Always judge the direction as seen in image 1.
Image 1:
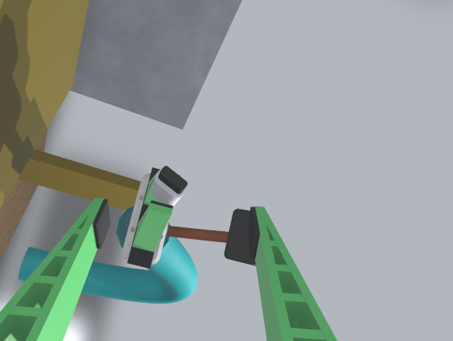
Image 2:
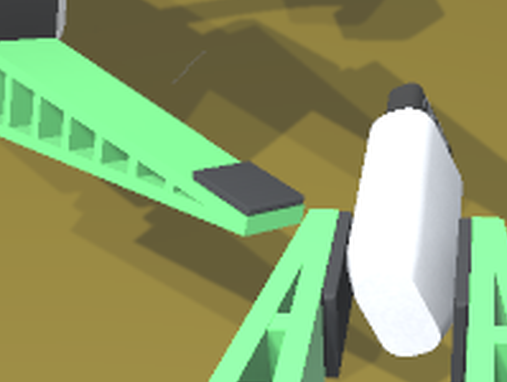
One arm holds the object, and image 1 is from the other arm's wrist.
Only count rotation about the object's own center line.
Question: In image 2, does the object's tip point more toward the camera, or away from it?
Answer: Away
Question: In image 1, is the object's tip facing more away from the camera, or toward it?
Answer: Toward
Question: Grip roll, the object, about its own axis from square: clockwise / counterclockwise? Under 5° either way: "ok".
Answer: Clockwise
